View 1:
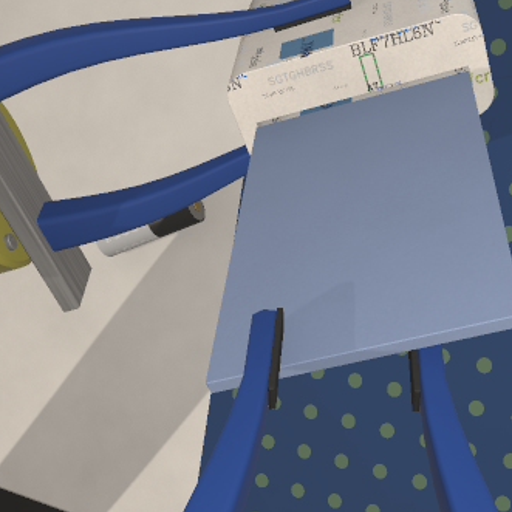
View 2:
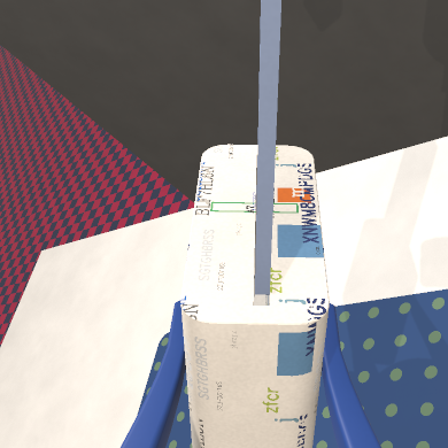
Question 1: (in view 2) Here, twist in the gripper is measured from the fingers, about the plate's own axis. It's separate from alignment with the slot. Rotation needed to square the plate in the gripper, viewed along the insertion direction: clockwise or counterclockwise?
Clockwise
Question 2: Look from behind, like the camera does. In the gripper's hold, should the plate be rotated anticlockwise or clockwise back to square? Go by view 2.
It should be rotated clockwise by 17 degrees.
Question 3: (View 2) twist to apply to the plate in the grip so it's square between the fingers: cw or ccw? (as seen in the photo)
cw
